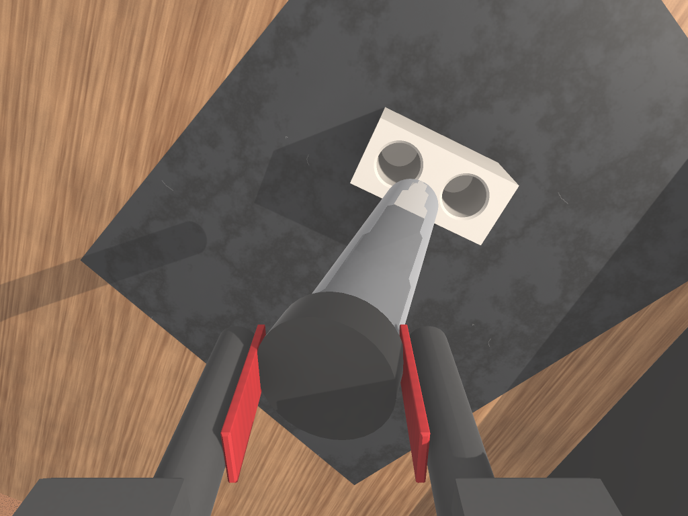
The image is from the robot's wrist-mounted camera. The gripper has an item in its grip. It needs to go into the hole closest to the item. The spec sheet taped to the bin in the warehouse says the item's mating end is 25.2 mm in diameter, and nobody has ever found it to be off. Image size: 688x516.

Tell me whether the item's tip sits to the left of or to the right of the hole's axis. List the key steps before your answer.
Tip at [411, 204], hole at [398, 165]
Gap along the axis ≈ 63.5 mm
Pushed straight in, it lands at [409, 173]
Its miss has a component of 11.8 px to the right
Scale that way ≈ 1.69 px/mm
Offset = 11.8 / 1.69 = 7.0 mm
Answer: right
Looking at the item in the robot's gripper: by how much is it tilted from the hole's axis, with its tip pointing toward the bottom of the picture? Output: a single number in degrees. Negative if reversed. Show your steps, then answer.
Tip at [411, 204]
50 mm back along its center line: [392, 242]
If it were straight, that would be at [412, 245]
The difference has a component of 1.4 px toward the top of the picture
At about 2.54 px/mm, that's 1.4 / 2.54 = 0.6 mm
Its back end leans asin(0.6 / 50) = 1° that way, so its tip points toward the bottom of the picture
Answer: 1
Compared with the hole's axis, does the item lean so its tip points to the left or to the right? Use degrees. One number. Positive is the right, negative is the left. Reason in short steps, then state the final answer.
Tip at [411, 204]
50 mm back along its center line: [392, 242]
If it were straight, that would be at [412, 245]
The difference has a component of 20.5 px to the left
At about 2.76 px/mm, that's 20.5 / 2.76 = 7.4 mm
Its back end leans asin(7.4 / 50) = 9° that way, so its tip points to the right
Answer: 9
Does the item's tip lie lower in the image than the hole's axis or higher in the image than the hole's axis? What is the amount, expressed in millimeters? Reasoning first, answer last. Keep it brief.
Tip at [411, 204], hole at [398, 165]
Gap along the axis ≈ 63.5 mm
Pushed straight in, it lands at [409, 173]
Its miss has a component of 7.7 px toward the bottom of the picture
Scale that way ≈ 1.67 px/mm
Offset = 7.7 / 1.67 = 4.6 mm
Answer: 4.6 mm lower
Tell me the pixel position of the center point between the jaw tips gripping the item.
[332, 344]
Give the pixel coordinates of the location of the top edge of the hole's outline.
[399, 143]
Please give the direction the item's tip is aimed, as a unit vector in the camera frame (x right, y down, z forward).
[0.26, -0.37, 0.89]
